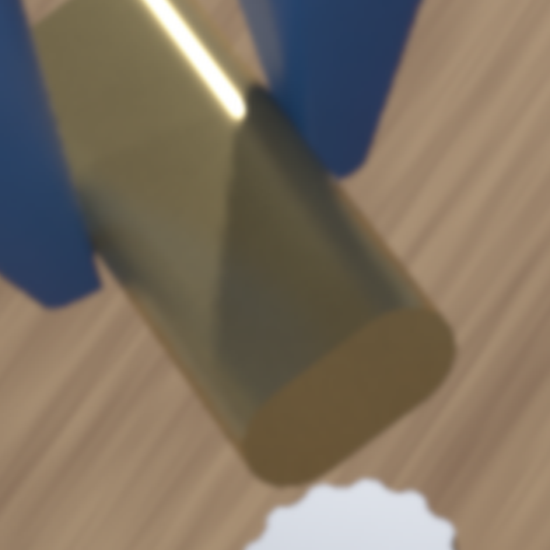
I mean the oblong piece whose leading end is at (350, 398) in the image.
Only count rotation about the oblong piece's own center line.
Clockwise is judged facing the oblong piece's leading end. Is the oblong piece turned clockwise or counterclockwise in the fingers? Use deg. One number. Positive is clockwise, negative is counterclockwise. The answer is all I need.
-16

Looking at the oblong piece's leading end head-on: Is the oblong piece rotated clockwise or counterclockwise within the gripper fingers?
Counterclockwise

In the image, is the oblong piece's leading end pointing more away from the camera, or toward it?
Toward
